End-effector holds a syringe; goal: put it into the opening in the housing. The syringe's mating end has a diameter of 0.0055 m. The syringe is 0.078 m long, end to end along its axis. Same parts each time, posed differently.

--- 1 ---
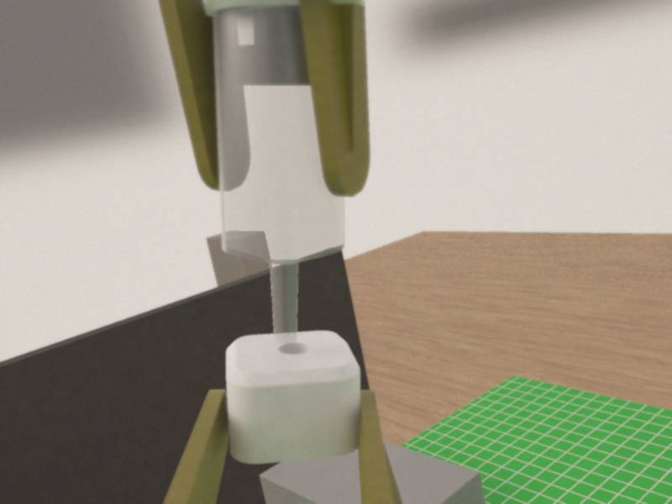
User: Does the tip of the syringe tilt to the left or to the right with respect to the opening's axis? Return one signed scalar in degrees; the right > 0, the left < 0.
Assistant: -1

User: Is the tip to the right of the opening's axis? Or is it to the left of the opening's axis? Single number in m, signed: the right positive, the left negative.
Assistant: -0.002

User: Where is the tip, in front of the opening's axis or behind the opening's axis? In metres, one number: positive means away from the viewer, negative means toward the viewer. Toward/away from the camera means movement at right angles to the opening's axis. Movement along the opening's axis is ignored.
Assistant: -0.003
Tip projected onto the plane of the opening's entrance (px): x=285, y=353
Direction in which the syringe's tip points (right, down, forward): [0.00, 0.97, 0.23]

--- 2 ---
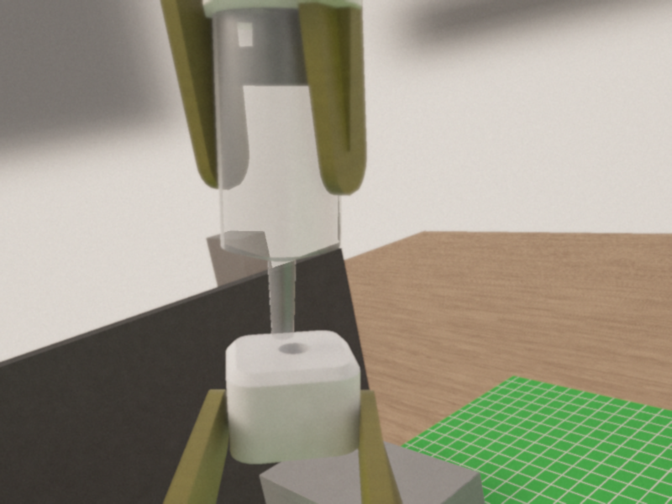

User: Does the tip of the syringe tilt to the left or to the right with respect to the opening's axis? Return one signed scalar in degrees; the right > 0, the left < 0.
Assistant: -1

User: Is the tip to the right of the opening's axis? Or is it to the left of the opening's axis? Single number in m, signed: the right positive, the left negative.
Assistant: -0.002

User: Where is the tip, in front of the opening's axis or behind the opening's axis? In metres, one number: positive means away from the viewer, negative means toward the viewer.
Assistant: 0.000
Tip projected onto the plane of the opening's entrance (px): x=283, y=349
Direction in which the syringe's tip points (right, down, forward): [0.00, 0.97, 0.23]

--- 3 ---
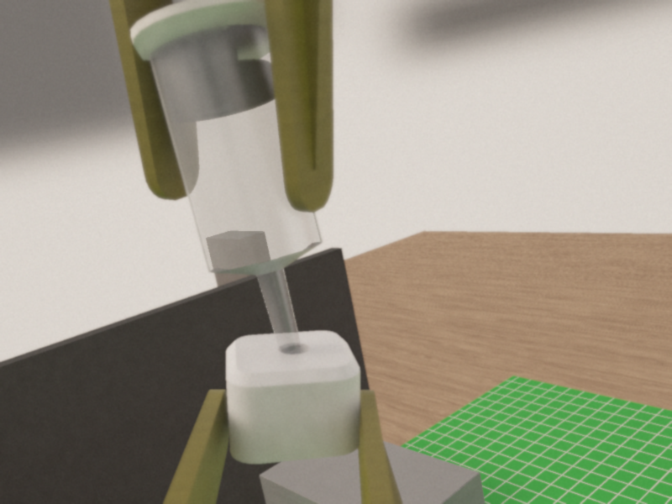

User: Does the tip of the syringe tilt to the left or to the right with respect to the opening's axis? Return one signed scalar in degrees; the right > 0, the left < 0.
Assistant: 13

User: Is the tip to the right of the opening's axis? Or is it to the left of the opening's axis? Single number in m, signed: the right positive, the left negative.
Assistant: -0.001

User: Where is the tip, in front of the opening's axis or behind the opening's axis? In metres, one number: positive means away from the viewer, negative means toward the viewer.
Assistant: -0.002
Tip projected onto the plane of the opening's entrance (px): x=290, y=351
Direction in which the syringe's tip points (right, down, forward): [0.25, 0.96, 0.09]
